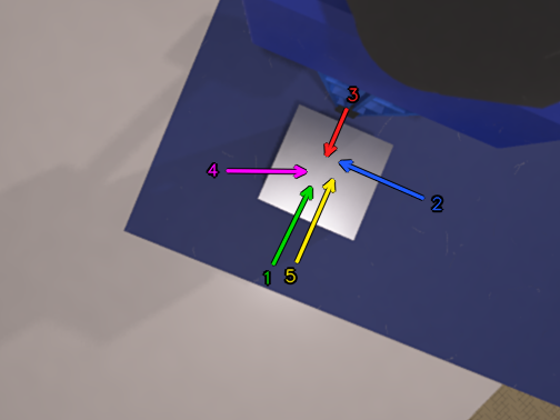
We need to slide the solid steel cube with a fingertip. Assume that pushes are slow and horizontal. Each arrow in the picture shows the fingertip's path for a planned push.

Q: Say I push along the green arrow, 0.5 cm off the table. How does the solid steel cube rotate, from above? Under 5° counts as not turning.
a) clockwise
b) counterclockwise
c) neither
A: c
